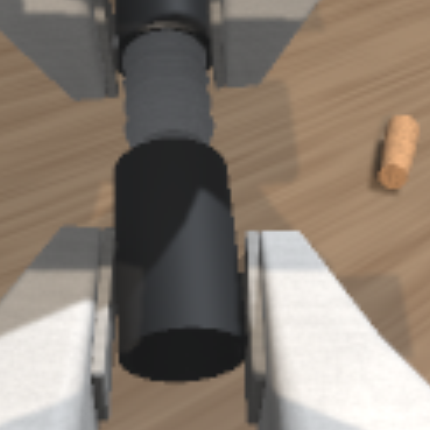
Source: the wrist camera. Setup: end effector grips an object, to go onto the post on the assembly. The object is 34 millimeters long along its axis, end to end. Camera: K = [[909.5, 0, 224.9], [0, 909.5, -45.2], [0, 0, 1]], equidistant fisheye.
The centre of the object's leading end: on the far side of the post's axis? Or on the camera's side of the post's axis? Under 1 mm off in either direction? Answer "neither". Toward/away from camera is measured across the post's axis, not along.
Camera's side
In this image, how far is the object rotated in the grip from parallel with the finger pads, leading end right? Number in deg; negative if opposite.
-5
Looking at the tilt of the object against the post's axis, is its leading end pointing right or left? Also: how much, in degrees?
0°
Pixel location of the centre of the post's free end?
(171, 152)
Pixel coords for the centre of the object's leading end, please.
(170, 172)
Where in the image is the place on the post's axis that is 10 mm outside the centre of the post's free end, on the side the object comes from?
(174, 198)
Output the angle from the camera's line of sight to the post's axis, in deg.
52°
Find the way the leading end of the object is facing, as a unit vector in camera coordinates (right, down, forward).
[-0.10, -0.64, 0.76]
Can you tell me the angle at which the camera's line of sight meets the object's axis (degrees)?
53°
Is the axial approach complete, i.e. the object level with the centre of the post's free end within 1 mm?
No
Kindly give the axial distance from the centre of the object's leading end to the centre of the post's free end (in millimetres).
7 mm
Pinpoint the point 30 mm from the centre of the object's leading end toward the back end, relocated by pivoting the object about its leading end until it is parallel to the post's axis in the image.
(182, 330)
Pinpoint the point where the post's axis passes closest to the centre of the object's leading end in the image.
(173, 182)
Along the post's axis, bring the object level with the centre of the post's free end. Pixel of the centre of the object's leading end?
(167, 142)
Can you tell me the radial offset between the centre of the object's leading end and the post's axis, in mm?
3 mm
